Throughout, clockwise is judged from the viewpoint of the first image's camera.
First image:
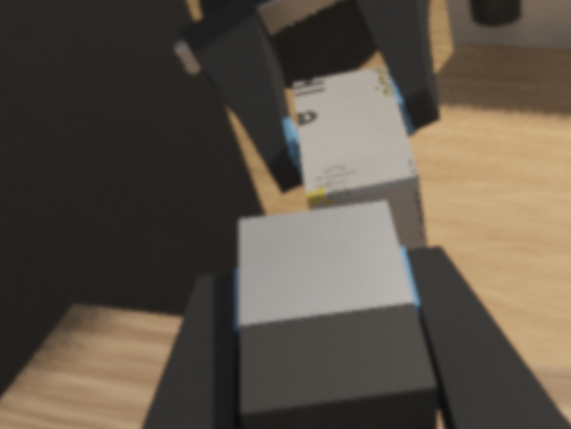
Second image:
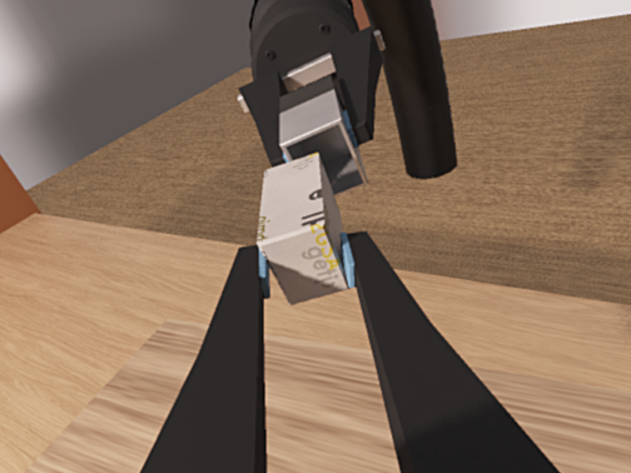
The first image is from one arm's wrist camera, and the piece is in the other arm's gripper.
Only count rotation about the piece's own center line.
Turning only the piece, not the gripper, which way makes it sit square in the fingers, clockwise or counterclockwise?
counterclockwise
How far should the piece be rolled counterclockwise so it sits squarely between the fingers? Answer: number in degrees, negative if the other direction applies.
14
